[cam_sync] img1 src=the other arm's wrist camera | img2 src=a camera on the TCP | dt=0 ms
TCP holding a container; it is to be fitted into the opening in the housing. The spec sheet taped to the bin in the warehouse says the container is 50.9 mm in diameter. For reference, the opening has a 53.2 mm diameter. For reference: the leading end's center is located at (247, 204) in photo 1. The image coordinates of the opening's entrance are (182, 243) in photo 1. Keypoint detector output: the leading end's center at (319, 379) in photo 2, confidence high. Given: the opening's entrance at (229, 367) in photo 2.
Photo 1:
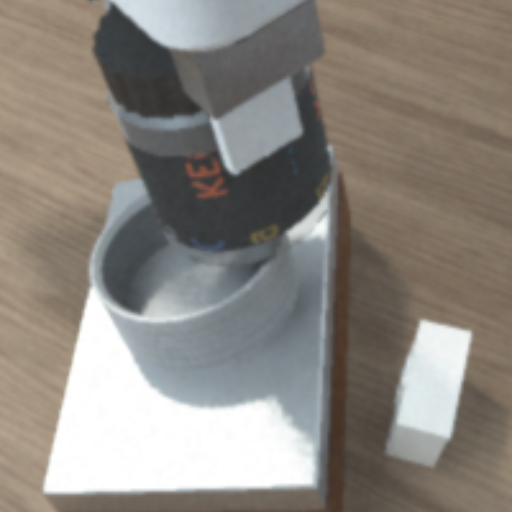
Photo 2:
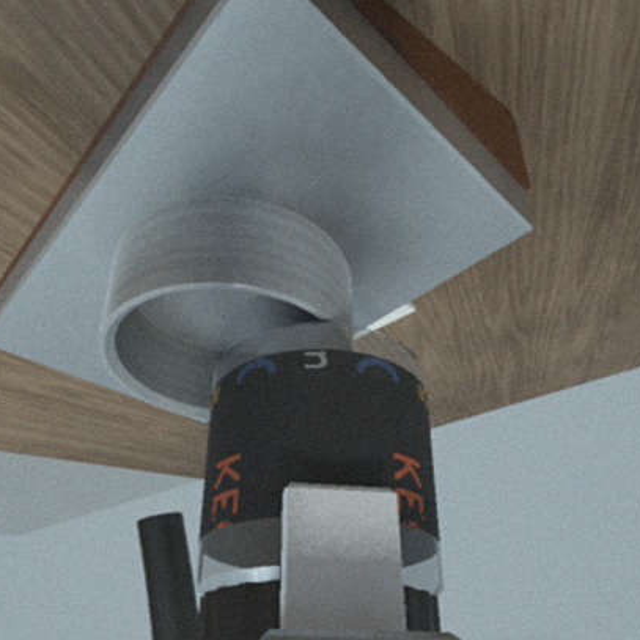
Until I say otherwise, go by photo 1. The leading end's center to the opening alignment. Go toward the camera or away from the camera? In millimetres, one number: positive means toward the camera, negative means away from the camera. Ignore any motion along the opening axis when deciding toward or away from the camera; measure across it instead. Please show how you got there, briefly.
Photo 1: leading end at (247, 204), opening at (182, 243)
Photo 2: leading end at (319, 379), opening at (229, 367)
Let g be the gap along the axis, d the offset away from photo 1's camera, and s the offset to the right in photo 1
s ≈ 21.4 mm
In photo 1 it looks 3.0 mm out along the axis: 0.75 g + 0.67 d - 0.04 s = 3.0
In photo 2 it looks 1.1 mm out along the axis: 0.85 g - 0.51 d + 0.13 s = 1.1
Solving: g = 0.9 mm, d = 4.8 mm
Final answer: 4.8

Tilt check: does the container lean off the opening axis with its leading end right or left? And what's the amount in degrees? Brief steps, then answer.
Leading end at (247, 204)
10 mm back along its center line: (239, 179)
If it were straight, that would be at (239, 179)
The difference has a component of 0.2 px left
At about 3.61 px/mm, that's 0.2 / 3.61 = 0.1 mm
Its back end leans asin(0.1 / 10) = 1° that way, so its leading end points right
Final answer: Right, 1°
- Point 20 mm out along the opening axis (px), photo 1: (162, 194)
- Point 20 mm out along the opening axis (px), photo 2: (224, 443)
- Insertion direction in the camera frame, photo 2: [0.00, -0.90, 0.43]
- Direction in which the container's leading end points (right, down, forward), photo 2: [0.01, -0.91, 0.42]
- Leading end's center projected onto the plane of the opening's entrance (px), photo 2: (319, 376)
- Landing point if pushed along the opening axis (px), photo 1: (248, 206)
